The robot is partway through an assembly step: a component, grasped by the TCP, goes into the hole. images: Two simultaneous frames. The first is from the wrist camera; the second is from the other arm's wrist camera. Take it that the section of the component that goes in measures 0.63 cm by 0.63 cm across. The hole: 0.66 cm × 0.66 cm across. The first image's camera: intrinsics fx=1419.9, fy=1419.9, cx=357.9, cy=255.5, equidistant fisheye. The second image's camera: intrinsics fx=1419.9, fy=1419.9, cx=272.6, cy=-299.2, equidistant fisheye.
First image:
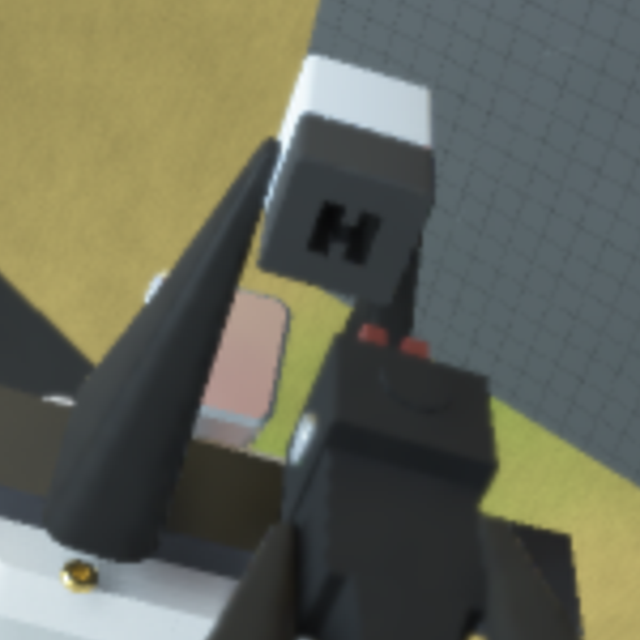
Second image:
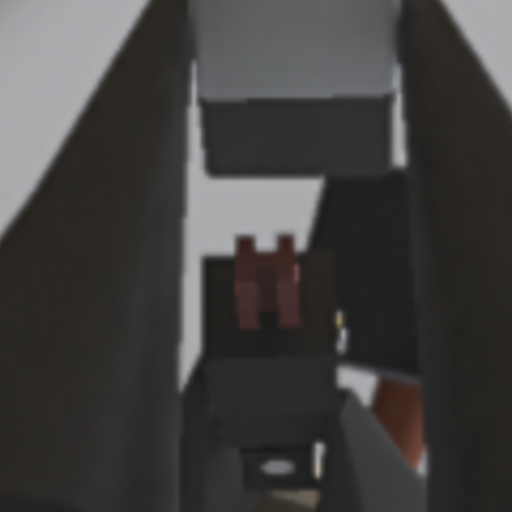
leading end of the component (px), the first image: [384, 358]
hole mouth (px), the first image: [344, 234]
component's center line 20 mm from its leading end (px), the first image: [387, 497]
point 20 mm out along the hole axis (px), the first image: [336, 349]
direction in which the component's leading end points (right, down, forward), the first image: [0.00, -0.51, 0.86]
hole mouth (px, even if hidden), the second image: [298, 115]
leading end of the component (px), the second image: [265, 256]
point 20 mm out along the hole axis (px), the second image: [303, 258]
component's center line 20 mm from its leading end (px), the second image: [272, 357]
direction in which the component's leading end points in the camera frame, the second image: [-0.03, -0.84, -0.54]
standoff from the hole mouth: 0.0237 m
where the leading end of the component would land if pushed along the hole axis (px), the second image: [255, 90]
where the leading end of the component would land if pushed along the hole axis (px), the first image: [387, 219]

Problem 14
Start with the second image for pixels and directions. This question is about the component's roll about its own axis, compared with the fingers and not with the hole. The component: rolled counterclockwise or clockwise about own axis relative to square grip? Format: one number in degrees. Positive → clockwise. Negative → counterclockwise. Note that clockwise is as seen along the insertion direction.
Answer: 23

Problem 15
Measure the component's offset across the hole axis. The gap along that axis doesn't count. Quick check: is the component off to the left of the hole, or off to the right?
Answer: It's off to the left.

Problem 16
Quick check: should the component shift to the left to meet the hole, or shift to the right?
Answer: It should shift to the right.

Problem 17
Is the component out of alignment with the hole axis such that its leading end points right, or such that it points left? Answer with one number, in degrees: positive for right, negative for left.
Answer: 0

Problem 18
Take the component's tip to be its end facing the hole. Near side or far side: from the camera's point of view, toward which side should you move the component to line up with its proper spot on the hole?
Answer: Near side

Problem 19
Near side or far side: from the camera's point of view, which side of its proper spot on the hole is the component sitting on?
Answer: Far side

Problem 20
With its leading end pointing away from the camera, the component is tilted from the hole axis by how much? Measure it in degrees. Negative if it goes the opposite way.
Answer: -4

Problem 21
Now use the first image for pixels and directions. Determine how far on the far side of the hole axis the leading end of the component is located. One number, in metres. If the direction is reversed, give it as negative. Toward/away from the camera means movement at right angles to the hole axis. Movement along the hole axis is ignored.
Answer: -0.0021

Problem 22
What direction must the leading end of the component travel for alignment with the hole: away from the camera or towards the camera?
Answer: away

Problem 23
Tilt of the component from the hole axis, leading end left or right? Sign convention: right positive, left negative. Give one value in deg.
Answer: -1

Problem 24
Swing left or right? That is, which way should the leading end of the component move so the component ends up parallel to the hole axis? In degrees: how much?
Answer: 1 deg right

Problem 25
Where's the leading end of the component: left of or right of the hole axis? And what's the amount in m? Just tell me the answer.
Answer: 0.0045 m right

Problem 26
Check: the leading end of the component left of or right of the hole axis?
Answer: right
